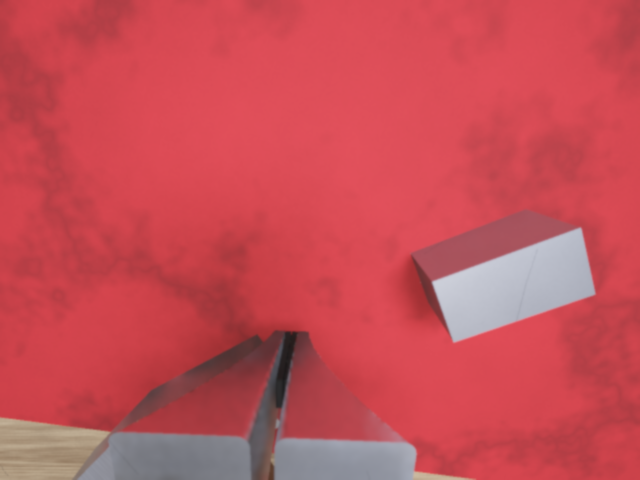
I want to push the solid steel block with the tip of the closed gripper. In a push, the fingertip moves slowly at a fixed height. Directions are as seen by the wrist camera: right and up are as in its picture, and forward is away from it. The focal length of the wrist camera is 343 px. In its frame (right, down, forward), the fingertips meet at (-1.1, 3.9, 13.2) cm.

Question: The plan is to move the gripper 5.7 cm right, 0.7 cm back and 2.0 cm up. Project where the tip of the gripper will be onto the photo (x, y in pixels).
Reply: (447, 292)

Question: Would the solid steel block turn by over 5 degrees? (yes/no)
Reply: no
